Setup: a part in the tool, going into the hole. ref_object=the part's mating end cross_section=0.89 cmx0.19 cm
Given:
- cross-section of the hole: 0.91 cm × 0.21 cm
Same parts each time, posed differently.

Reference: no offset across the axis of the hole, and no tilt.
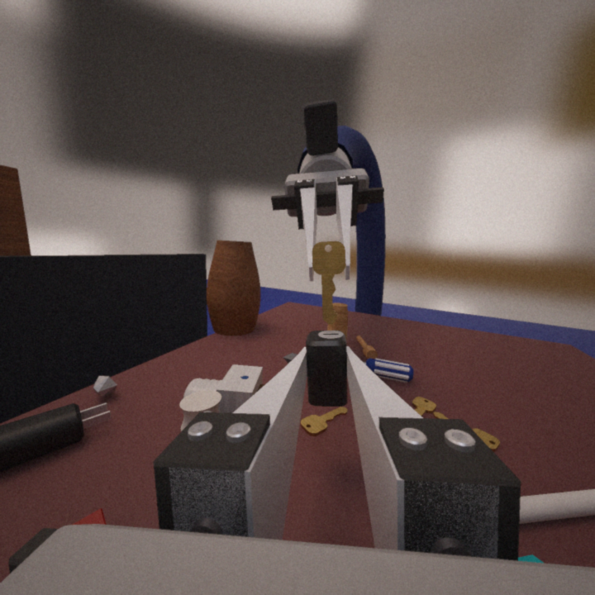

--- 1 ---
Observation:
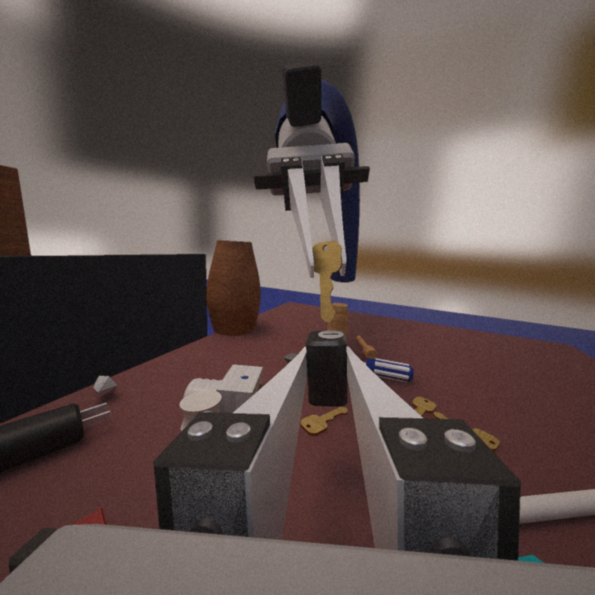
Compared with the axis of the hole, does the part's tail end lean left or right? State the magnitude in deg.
0°
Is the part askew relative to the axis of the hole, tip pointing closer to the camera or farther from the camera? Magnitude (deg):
12° closer

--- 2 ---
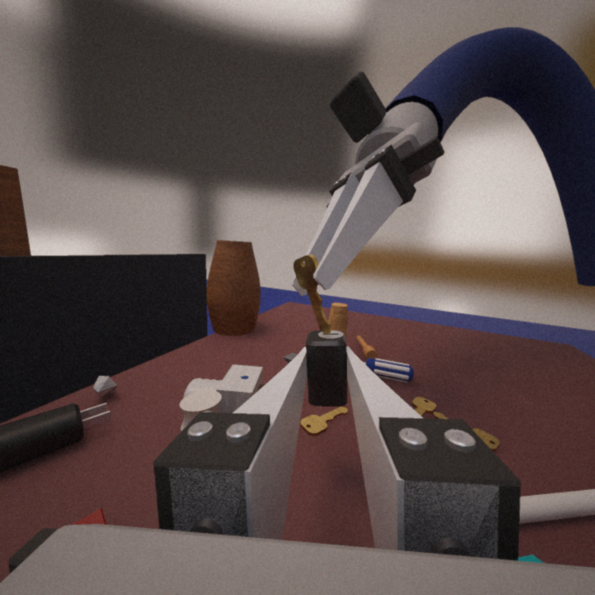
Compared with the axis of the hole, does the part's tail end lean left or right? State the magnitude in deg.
16° left
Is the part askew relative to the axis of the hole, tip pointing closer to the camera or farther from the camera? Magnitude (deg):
4° closer

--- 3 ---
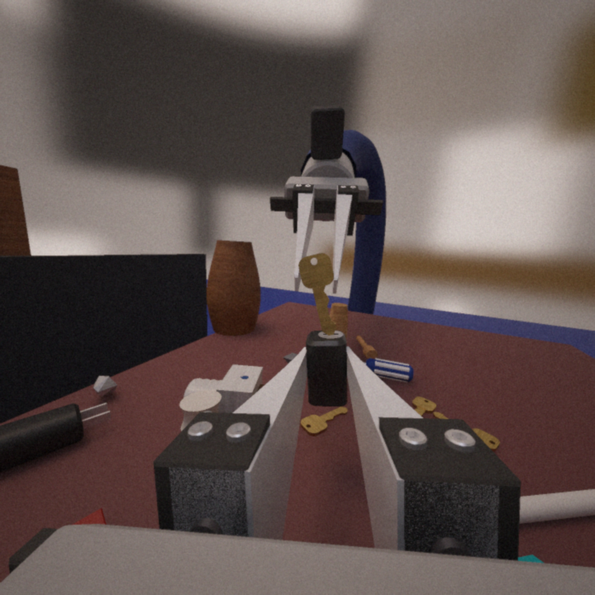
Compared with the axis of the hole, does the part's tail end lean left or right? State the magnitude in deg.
11° left
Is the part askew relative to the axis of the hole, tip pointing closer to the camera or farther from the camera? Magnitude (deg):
1° closer

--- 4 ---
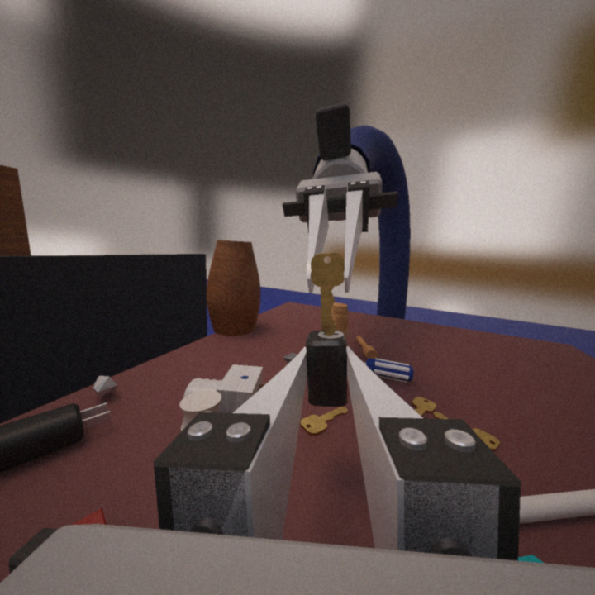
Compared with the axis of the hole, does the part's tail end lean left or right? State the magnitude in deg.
0°
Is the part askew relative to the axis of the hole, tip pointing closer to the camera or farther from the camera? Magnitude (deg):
2° farther

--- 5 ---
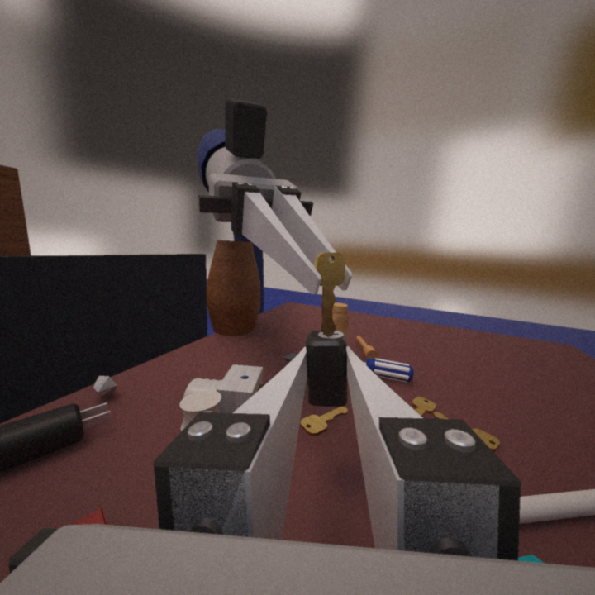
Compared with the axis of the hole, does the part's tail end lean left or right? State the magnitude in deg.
3° right
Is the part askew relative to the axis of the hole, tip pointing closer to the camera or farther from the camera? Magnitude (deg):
1° closer

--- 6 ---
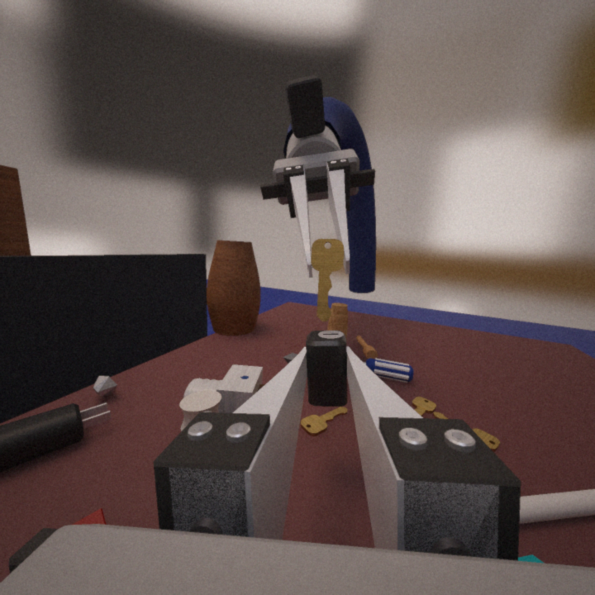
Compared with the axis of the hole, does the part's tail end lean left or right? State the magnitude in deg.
4° right
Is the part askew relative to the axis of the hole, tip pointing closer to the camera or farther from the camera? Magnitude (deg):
8° closer

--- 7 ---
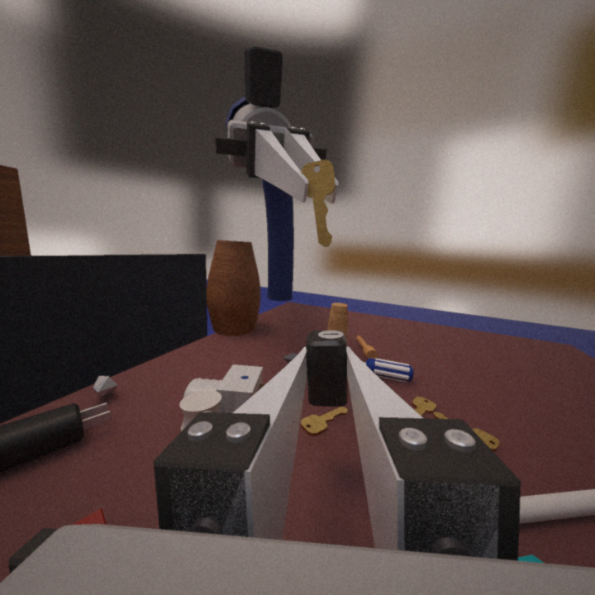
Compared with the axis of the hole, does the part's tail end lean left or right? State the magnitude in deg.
6° left
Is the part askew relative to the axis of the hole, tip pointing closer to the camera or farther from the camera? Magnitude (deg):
1° farther
